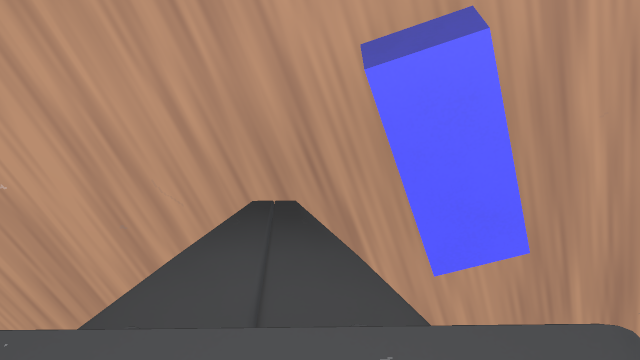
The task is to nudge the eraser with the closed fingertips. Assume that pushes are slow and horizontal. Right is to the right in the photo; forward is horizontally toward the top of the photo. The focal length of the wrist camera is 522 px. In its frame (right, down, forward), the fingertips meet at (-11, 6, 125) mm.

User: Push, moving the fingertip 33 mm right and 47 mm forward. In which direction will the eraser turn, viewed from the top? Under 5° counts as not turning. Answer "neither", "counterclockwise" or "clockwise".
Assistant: clockwise

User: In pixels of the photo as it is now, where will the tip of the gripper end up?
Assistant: (440, 9)
